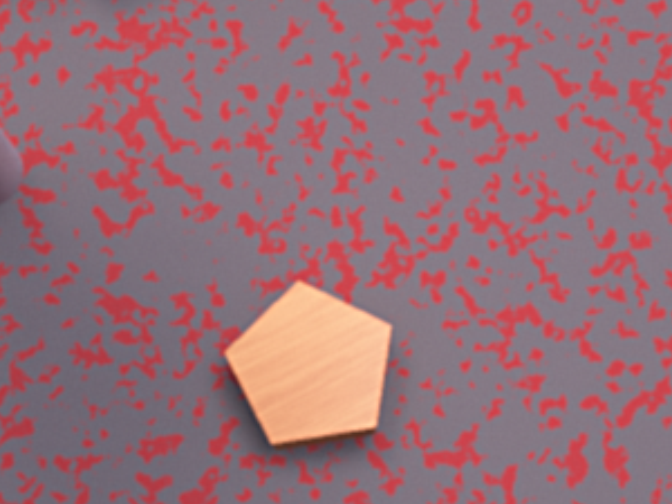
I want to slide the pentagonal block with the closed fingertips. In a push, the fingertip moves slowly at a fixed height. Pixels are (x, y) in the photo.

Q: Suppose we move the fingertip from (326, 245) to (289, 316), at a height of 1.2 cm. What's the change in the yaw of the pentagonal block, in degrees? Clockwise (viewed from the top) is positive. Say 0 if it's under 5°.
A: -22
